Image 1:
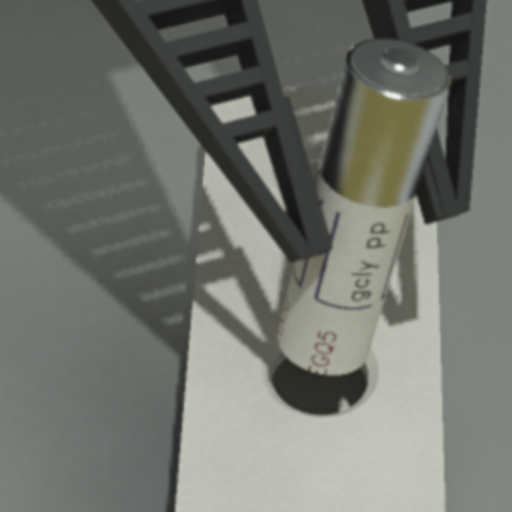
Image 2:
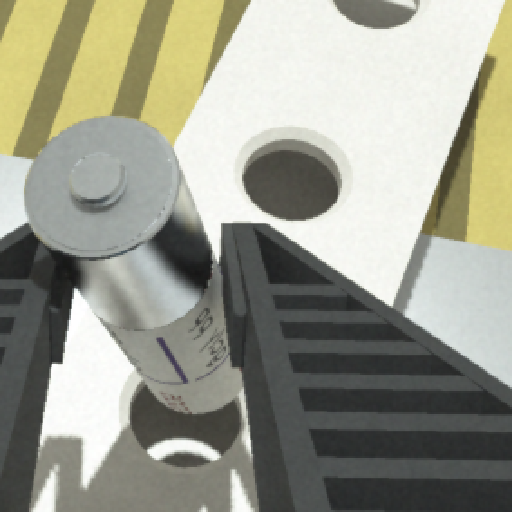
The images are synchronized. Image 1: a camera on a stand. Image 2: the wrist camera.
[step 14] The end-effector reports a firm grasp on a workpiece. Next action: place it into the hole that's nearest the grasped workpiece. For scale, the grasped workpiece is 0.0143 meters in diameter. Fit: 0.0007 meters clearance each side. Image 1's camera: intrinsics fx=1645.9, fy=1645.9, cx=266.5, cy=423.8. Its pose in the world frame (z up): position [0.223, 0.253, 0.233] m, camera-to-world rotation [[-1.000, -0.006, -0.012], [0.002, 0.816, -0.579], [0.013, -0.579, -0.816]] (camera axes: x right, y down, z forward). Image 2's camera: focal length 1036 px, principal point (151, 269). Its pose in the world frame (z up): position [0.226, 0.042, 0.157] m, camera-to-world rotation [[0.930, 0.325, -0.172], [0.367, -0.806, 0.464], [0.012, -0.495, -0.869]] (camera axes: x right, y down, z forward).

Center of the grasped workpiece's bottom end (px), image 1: (322, 344)
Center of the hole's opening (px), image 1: (320, 370)
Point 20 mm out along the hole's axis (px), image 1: (325, 289)
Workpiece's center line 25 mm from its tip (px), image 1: (358, 215)
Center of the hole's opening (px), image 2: (186, 408)
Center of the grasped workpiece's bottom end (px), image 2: (197, 361)
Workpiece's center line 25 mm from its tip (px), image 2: (158, 290)
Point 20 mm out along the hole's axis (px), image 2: (192, 346)
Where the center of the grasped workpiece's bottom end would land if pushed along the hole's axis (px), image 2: (194, 391)
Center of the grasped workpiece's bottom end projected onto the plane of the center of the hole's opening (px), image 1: (319, 384)

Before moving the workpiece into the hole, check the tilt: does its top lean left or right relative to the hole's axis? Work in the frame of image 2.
Left

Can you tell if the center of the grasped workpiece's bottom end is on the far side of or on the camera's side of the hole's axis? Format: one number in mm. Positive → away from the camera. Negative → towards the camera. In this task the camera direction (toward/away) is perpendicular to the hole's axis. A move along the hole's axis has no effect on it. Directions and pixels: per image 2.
2.7

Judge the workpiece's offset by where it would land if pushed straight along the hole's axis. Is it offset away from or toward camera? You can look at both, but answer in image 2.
Away

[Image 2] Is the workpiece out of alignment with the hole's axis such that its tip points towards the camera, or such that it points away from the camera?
Away
